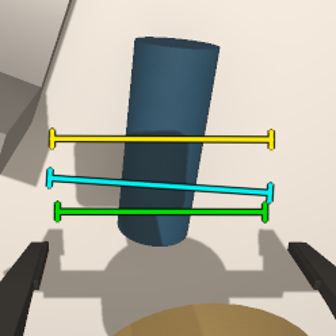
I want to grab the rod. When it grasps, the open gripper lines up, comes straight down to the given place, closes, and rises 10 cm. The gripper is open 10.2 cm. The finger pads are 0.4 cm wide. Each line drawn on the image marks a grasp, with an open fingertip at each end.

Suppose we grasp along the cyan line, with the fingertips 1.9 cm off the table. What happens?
It's held firmly, and lifts cleanly.
